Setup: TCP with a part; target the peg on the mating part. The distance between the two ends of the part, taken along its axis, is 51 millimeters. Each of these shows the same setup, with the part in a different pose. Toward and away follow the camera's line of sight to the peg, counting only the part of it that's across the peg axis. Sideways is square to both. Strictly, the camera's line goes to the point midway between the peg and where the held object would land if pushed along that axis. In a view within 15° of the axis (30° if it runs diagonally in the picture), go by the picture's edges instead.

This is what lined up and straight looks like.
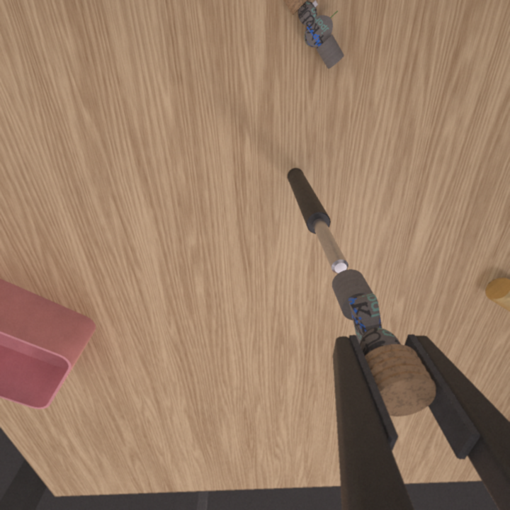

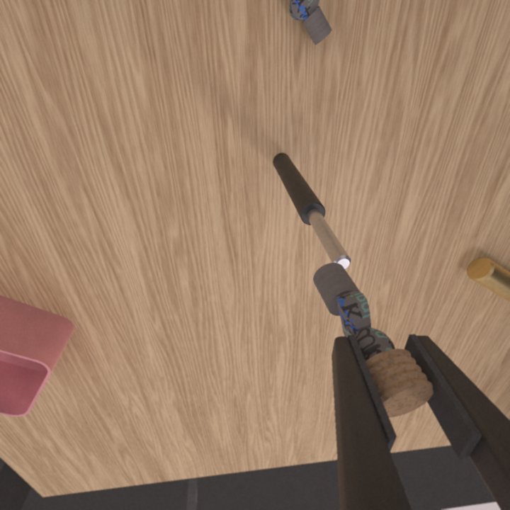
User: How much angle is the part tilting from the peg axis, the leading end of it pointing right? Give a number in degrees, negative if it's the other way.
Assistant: -3
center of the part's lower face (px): (328, 275)
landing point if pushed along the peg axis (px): (324, 267)

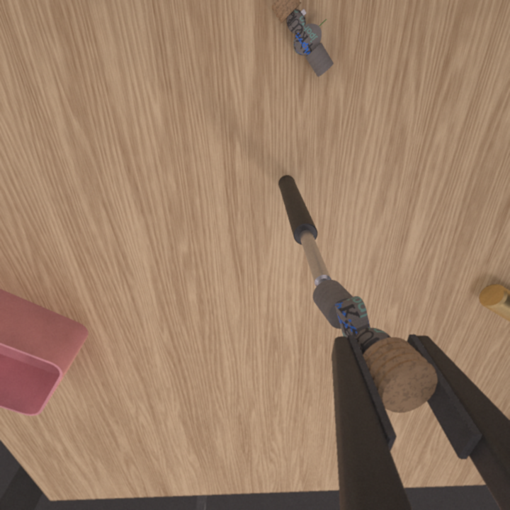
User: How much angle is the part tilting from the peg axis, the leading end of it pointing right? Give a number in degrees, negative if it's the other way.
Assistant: -12
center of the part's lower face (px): (327, 293)
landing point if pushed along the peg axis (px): (323, 283)

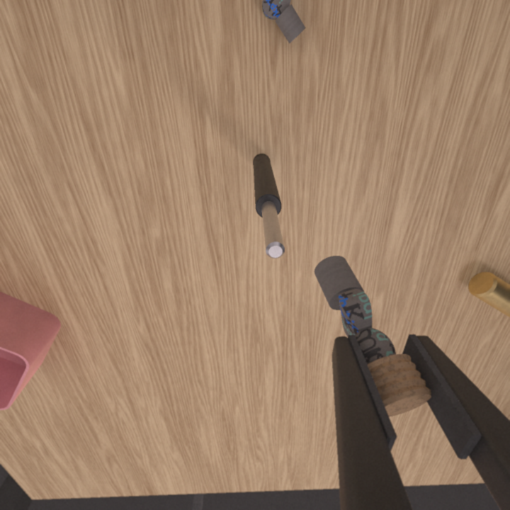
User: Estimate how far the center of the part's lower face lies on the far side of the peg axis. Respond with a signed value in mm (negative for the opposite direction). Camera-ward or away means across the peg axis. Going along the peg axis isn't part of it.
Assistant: 11.9
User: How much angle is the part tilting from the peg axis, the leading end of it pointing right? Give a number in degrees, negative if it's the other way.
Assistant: -5
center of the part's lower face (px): (330, 267)
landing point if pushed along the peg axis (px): (328, 263)

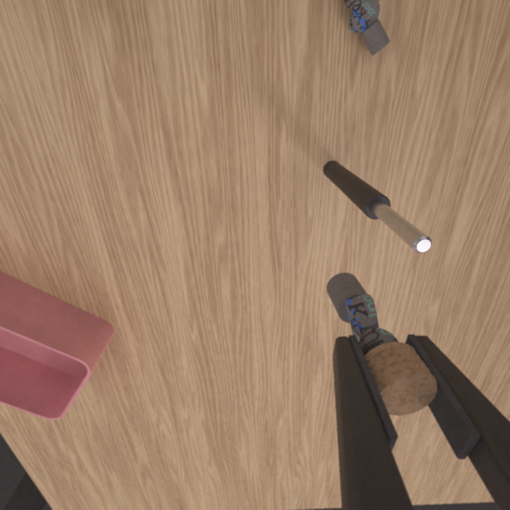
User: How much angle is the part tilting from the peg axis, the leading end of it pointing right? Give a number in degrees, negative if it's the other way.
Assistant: -2
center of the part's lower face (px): (341, 285)
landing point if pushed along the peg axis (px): (340, 282)

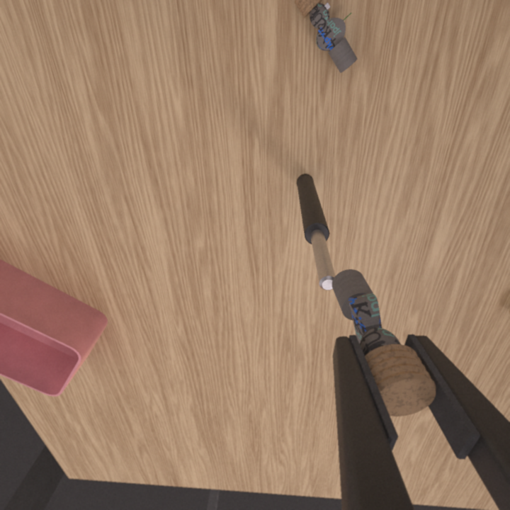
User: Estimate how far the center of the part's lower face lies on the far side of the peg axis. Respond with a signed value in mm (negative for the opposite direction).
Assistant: -0.4
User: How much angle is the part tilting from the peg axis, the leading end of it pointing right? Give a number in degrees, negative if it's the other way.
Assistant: -5
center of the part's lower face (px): (347, 282)
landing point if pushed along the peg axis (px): (346, 279)

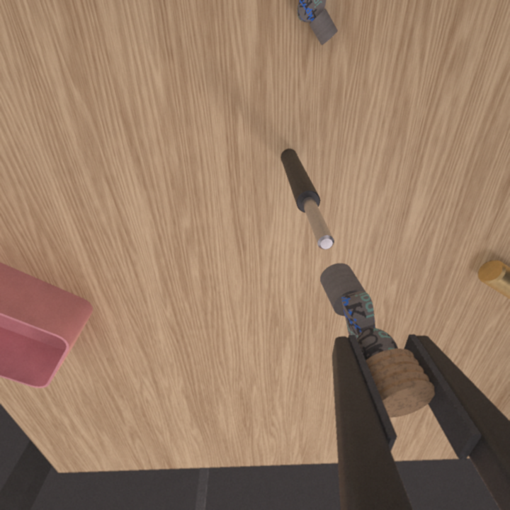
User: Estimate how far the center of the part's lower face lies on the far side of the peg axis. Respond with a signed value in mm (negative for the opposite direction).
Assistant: 3.6
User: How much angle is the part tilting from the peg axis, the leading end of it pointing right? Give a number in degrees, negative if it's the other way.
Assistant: -5
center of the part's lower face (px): (335, 275)
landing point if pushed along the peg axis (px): (325, 251)

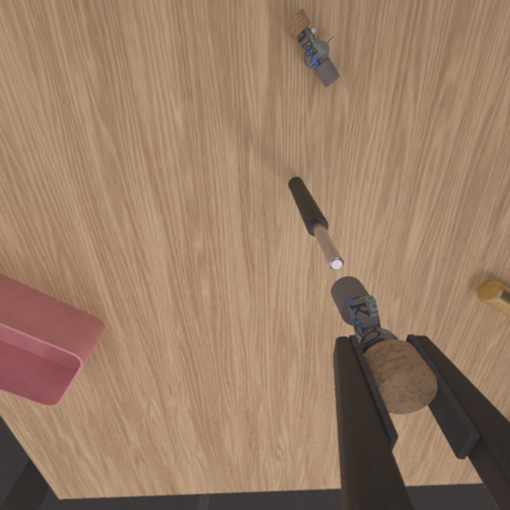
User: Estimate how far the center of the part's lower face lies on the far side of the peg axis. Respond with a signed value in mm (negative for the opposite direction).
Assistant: -4.8
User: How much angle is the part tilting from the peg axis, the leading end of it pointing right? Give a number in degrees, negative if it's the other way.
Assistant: -2
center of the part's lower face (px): (346, 289)
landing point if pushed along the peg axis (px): (330, 258)
